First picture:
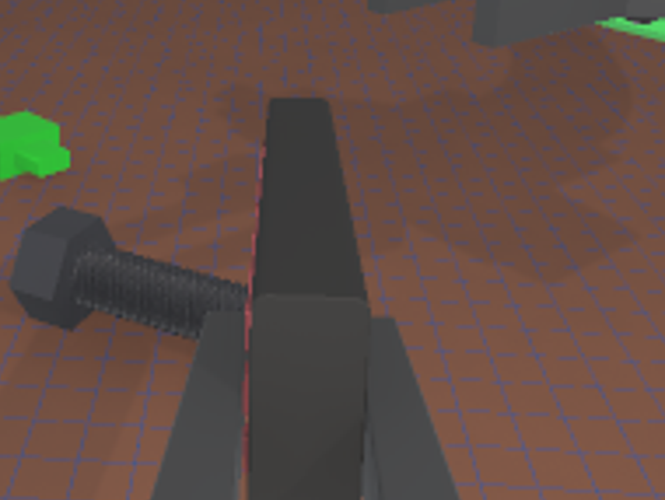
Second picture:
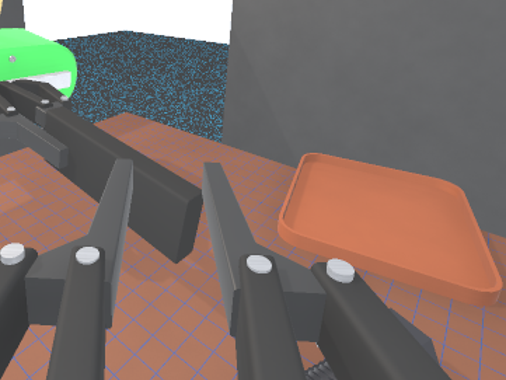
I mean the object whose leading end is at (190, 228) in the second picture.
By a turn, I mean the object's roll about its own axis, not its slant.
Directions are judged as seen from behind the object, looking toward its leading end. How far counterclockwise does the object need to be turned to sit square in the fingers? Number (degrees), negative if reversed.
0.0
